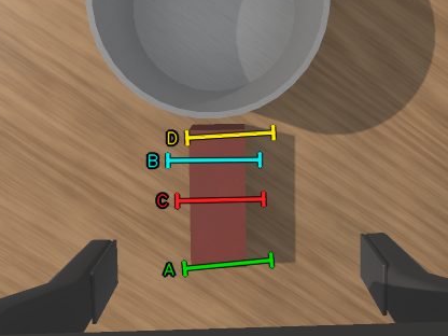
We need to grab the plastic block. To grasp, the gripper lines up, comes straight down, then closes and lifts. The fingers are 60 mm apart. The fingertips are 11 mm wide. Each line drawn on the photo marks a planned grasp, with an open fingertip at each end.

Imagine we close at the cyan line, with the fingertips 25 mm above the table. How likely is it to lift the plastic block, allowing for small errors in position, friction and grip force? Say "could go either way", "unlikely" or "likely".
likely
